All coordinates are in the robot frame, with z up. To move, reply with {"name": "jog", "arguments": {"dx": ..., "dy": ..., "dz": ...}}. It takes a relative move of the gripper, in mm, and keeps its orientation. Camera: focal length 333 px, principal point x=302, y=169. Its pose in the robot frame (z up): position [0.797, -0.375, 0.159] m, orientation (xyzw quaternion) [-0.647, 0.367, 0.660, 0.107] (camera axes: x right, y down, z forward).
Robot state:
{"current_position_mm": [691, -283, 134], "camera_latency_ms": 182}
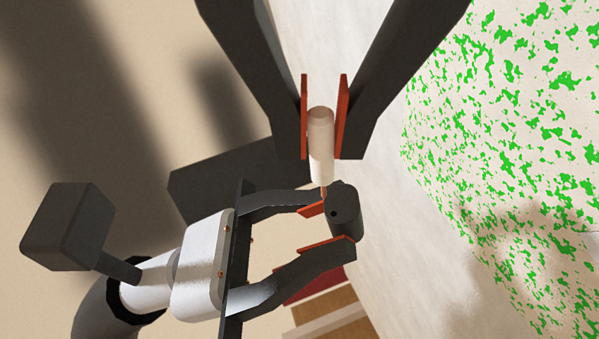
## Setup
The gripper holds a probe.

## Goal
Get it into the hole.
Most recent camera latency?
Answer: 182 ms

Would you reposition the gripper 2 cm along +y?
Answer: {"name": "jog", "arguments": {"dx": 0, "dy": 20, "dz": 0}}

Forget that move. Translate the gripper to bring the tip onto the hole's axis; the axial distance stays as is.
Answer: {"name": "jog", "arguments": {"dx": 0, "dy": -3, "dz": -2}}
